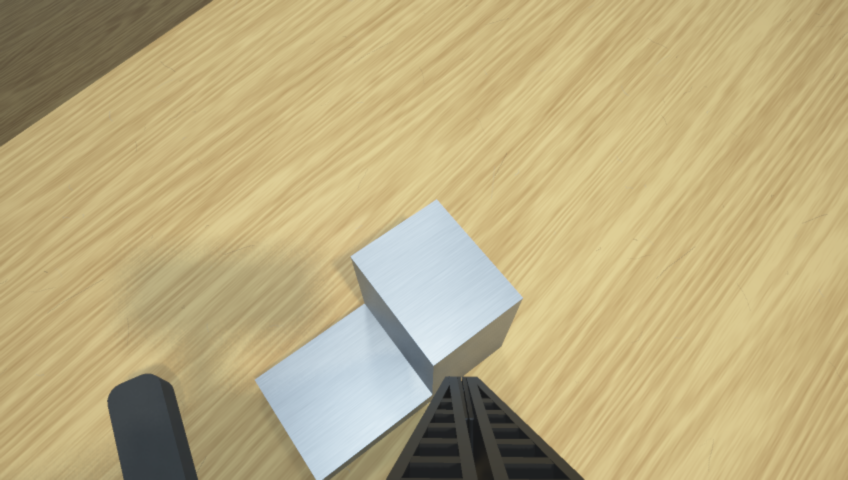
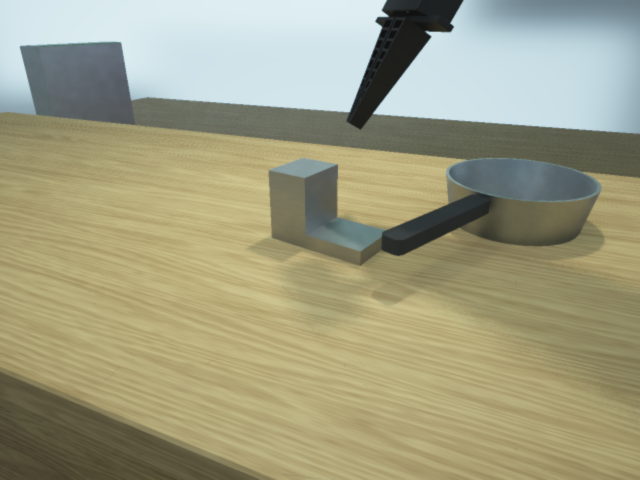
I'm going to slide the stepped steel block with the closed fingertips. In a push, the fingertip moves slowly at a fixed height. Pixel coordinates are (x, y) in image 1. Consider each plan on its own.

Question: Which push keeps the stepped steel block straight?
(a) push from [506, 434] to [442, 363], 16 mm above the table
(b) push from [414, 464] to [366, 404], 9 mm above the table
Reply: (a)

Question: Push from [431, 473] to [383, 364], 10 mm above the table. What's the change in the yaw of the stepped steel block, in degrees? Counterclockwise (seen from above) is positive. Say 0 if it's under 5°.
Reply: -32

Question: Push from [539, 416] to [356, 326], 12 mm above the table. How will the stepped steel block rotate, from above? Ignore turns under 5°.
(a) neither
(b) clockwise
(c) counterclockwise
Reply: b

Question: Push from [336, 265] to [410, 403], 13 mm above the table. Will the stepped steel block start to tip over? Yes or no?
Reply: No
